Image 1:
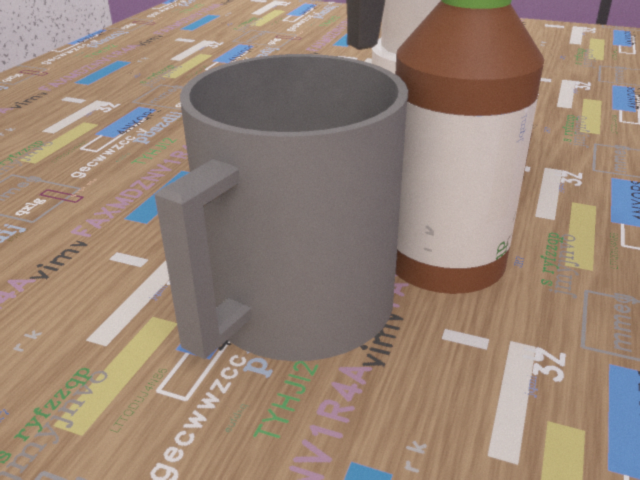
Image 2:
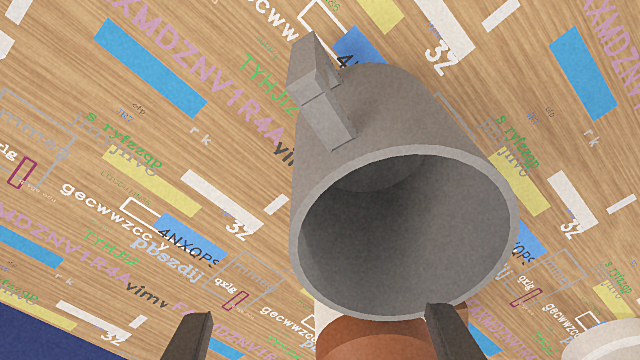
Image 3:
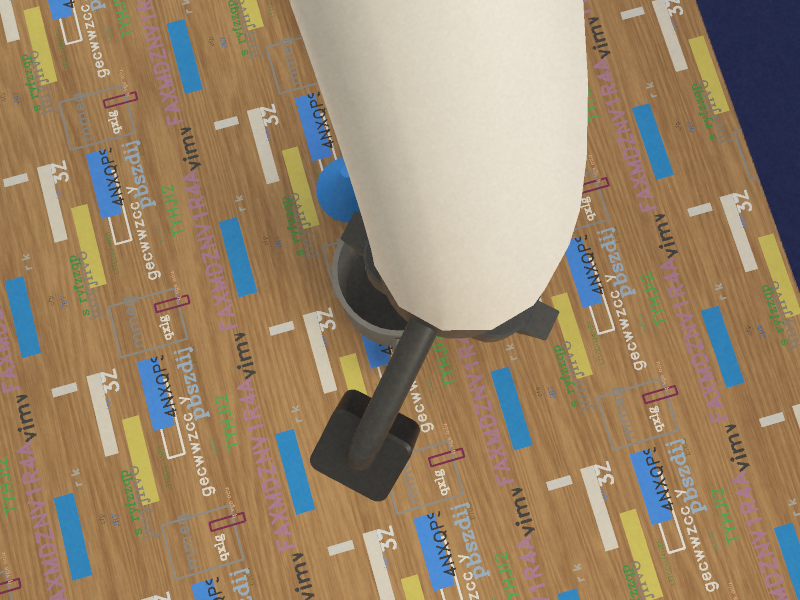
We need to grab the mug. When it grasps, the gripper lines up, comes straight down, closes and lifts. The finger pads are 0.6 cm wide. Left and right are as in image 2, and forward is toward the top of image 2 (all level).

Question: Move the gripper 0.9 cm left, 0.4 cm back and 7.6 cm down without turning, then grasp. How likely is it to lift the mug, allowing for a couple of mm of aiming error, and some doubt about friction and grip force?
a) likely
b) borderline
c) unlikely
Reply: a

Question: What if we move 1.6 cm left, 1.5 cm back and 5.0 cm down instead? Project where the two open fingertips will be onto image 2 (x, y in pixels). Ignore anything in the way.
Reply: [204, 240] and [348, 235]

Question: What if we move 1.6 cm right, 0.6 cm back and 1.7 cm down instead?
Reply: [276, 285] and [457, 278]
